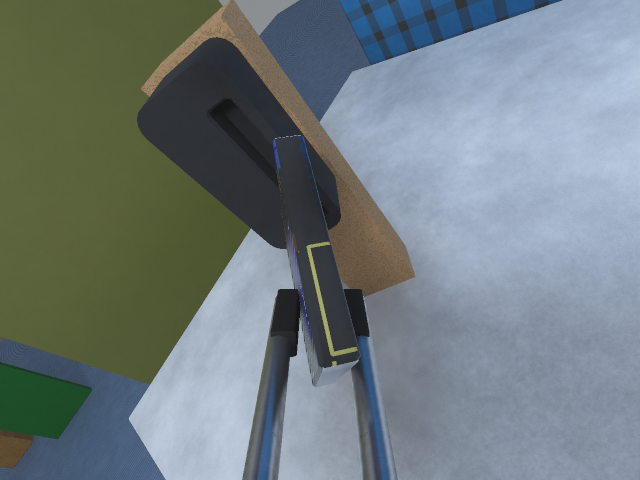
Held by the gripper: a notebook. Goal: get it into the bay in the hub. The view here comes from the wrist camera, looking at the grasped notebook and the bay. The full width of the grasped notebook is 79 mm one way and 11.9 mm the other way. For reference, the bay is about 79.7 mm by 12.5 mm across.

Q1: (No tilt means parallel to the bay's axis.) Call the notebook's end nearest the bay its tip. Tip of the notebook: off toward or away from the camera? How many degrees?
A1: Toward, 15°
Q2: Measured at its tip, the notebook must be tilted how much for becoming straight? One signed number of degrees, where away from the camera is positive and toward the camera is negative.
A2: +15°
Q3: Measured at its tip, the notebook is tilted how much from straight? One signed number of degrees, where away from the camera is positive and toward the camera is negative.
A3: -15°
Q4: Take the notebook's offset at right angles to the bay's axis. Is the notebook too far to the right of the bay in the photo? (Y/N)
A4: Y
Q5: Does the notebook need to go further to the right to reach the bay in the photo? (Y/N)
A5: N
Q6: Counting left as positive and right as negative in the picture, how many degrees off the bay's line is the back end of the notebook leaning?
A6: -11°
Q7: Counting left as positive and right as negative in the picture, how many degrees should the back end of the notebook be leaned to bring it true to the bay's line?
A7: 11°
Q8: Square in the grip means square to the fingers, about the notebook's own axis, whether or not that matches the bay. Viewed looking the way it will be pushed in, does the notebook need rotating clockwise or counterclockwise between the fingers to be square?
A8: counterclockwise
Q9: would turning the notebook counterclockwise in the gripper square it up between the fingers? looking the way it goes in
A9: yes
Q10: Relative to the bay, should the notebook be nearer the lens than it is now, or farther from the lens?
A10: Nearer
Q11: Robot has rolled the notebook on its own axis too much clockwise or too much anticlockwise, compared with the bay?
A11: clockwise
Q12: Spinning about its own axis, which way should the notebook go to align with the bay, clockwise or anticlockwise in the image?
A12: It should go anticlockwise.
